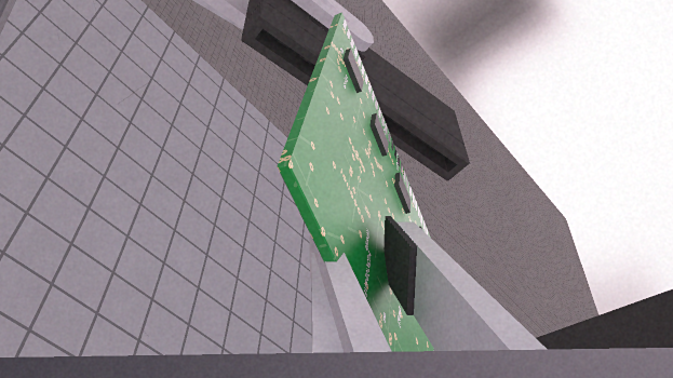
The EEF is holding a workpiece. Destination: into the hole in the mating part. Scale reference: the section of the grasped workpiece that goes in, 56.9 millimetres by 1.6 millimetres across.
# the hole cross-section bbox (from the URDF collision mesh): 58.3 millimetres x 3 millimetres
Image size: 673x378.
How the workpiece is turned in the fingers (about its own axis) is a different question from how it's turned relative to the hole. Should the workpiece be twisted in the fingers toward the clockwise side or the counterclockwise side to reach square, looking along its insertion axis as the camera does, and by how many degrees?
the clockwise side, 25 degrees
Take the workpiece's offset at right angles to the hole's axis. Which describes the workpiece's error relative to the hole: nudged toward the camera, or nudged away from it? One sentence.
It's nudged away from the camera.
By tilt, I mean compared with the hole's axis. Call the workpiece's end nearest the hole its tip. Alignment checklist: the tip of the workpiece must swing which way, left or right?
left
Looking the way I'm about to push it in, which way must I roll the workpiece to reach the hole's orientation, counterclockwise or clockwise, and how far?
Counterclockwise, 28°.
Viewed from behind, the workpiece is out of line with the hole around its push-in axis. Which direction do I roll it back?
Counterclockwise
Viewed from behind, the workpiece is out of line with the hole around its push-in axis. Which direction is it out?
Clockwise
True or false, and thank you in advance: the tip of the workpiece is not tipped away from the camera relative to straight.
False
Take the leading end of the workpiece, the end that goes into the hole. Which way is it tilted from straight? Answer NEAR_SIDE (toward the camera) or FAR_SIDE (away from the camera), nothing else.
FAR_SIDE
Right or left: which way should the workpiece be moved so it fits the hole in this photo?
left
